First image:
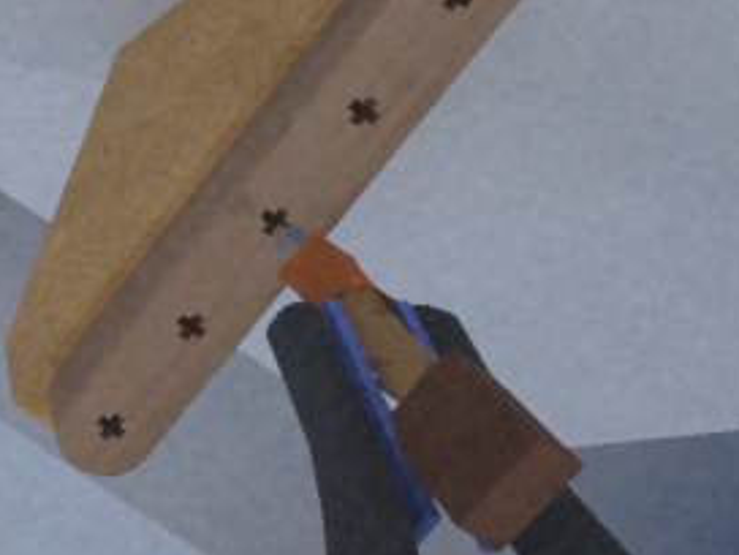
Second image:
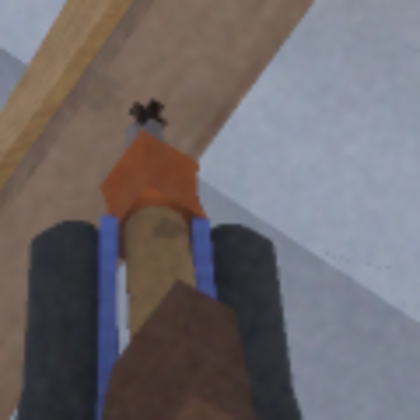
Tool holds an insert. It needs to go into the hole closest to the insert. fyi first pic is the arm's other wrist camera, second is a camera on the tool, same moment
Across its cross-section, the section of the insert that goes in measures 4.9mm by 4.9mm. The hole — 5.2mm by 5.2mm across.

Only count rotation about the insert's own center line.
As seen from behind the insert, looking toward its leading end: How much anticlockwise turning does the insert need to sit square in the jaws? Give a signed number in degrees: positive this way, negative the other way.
+31
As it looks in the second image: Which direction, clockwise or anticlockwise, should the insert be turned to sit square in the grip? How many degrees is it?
31° anticlockwise
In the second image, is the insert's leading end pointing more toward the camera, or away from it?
away
